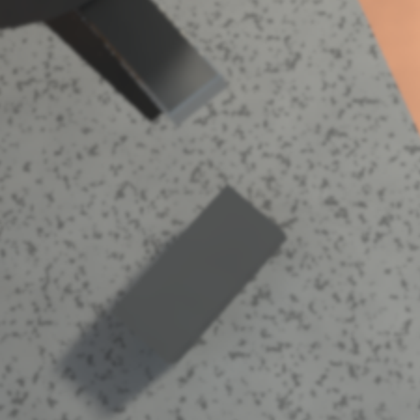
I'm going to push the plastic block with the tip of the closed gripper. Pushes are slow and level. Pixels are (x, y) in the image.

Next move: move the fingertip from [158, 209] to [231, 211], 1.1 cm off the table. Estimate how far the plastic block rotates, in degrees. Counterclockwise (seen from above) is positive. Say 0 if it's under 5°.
-16
